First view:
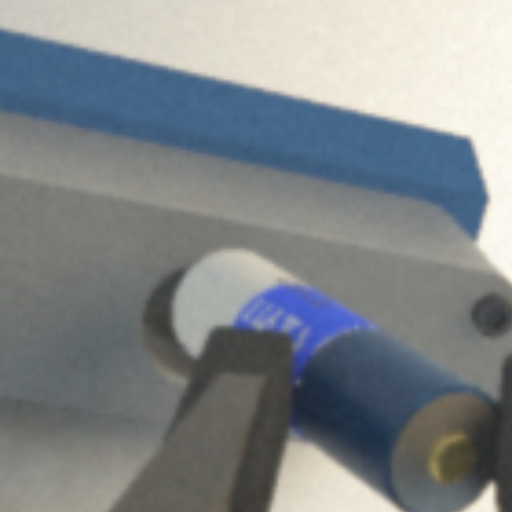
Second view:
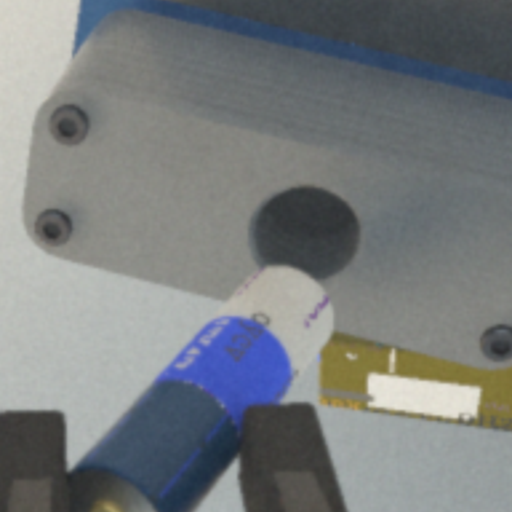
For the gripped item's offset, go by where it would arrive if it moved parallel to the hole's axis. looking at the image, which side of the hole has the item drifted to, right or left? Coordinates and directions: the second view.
left
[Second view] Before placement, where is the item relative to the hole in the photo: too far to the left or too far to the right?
It's too far to the left.
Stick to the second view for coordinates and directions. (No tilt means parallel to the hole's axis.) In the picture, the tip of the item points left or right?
right
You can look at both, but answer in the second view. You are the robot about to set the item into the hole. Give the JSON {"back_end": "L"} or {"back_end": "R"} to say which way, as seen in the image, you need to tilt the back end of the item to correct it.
{"back_end": "R"}
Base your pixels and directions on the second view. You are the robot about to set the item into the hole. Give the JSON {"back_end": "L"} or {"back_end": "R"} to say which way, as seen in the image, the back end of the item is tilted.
{"back_end": "L"}
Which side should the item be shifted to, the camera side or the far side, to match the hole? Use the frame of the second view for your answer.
The camera side, 6 mm.
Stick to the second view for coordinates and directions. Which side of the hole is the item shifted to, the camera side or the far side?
The far side, 6 mm.
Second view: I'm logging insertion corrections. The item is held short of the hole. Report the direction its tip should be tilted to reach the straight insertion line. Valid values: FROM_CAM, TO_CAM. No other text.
FROM_CAM
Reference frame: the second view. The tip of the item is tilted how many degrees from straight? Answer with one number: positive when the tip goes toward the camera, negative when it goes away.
+2°
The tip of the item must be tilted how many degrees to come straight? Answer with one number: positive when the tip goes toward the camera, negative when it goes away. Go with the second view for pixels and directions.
-2°
